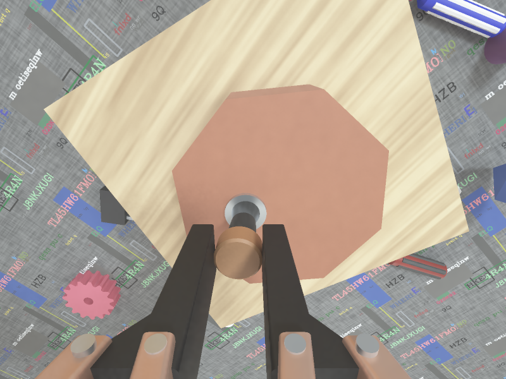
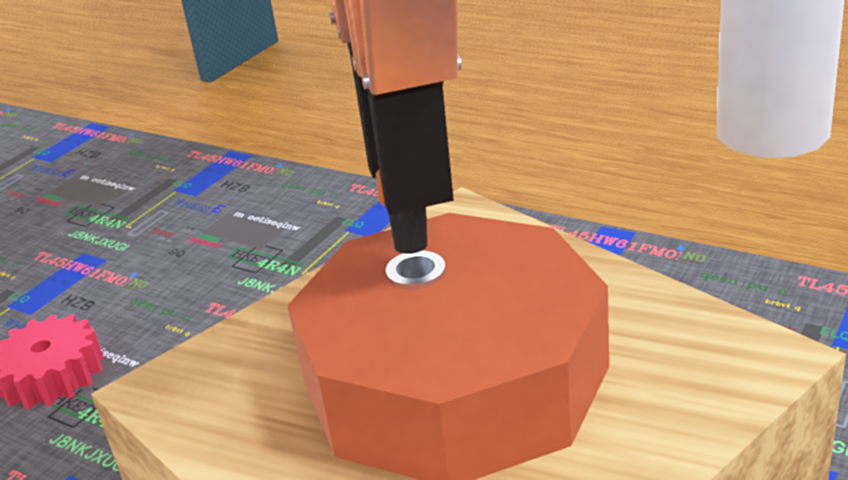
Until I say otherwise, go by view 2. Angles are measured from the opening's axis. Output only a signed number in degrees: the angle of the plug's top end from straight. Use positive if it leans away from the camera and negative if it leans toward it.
3

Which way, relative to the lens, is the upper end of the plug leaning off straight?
Away from the lens

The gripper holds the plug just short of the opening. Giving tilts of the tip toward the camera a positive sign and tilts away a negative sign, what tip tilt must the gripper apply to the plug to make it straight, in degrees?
-3°
